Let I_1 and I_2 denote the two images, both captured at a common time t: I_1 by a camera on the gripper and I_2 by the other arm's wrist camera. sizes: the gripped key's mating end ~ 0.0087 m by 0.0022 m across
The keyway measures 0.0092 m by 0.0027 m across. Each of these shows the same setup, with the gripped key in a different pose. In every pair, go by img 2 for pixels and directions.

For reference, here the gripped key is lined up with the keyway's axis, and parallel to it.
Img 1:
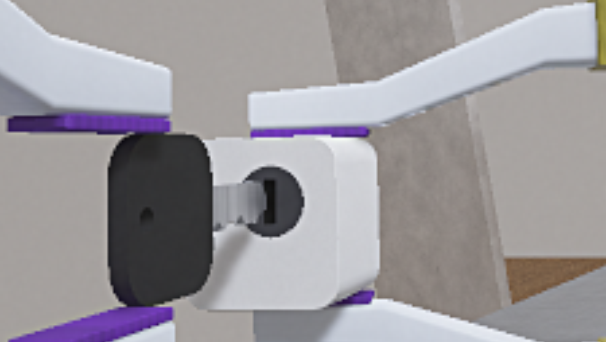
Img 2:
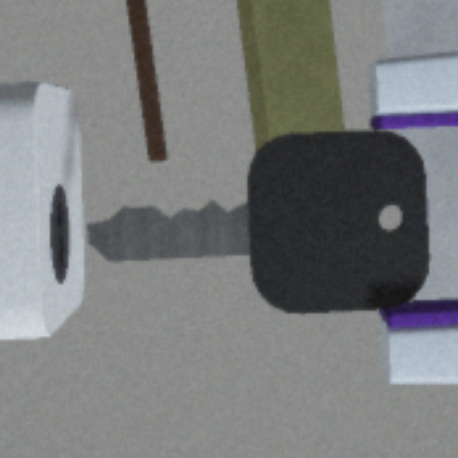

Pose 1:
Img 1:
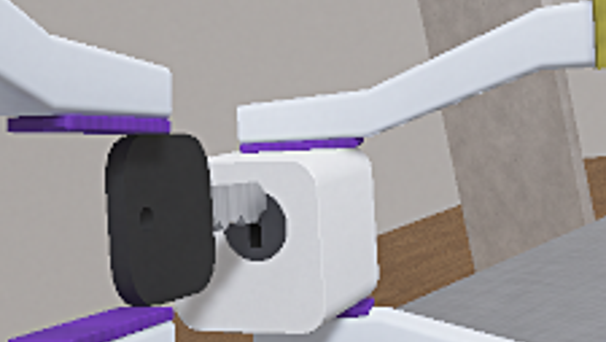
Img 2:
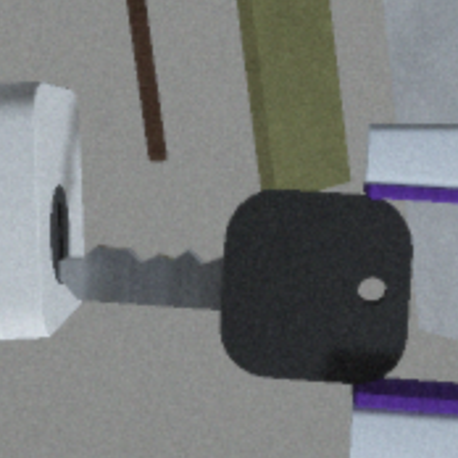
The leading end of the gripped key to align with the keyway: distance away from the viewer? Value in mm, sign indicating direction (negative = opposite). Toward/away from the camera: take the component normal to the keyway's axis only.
2

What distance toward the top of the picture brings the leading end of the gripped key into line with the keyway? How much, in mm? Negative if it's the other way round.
5

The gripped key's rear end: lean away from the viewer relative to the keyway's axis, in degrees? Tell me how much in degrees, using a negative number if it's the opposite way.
-5
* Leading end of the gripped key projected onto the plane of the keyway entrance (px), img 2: (58, 267)
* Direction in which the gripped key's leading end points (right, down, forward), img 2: [-1.00, -0.06, 0.04]
